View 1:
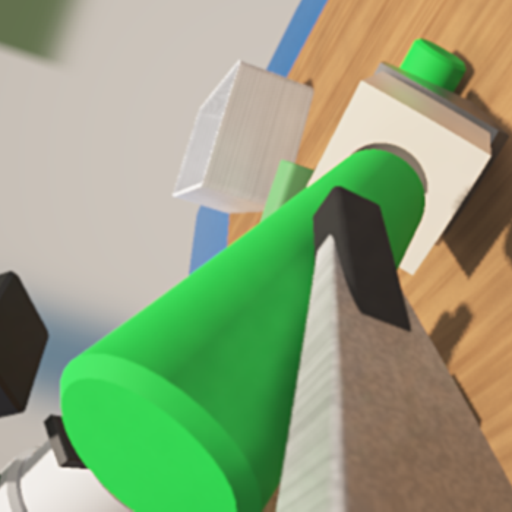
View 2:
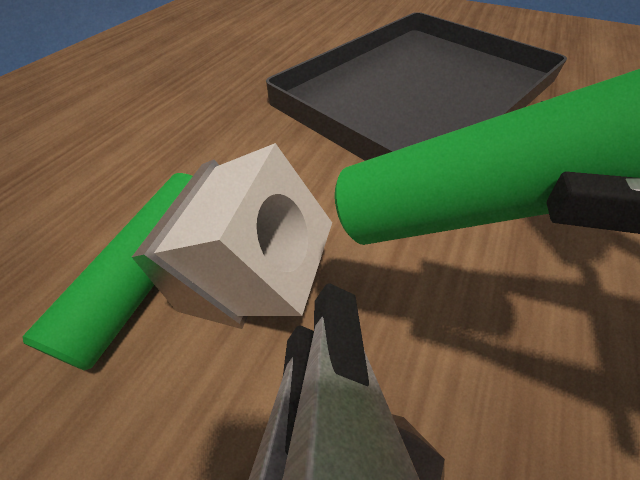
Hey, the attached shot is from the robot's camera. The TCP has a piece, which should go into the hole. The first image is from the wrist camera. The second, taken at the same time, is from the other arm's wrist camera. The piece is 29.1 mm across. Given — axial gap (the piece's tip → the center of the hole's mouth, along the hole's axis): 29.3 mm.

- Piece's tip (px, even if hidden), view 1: (377,197)
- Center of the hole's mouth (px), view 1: (382,187)
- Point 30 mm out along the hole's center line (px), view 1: (362,217)
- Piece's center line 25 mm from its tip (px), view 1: (352,227)
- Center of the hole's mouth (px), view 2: (284,232)
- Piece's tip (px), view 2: (353,206)
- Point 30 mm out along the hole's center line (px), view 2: (349,220)
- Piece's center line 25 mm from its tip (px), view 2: (419,190)
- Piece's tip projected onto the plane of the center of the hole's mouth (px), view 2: (291,220)
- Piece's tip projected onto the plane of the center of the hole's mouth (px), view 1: (394,170)
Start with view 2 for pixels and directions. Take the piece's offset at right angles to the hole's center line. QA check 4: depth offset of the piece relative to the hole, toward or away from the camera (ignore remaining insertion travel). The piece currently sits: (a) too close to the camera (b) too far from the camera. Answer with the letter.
b
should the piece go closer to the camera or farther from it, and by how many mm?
closer to the camera, 6.1 mm
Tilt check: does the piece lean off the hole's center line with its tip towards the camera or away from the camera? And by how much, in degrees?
2 degrees away
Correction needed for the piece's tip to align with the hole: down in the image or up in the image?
Down
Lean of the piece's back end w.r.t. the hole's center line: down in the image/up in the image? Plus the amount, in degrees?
2 degrees up
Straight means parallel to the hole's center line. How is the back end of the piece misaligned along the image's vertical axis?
Tilted up
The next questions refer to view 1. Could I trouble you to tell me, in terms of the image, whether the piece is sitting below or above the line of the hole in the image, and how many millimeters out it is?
Above, 6.6 mm
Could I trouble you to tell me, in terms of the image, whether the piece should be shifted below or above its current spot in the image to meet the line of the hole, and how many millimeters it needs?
Below, 6.6 mm
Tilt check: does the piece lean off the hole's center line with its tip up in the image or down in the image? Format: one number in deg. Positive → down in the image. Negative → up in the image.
1
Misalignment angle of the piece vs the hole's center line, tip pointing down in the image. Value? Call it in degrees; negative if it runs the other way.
1
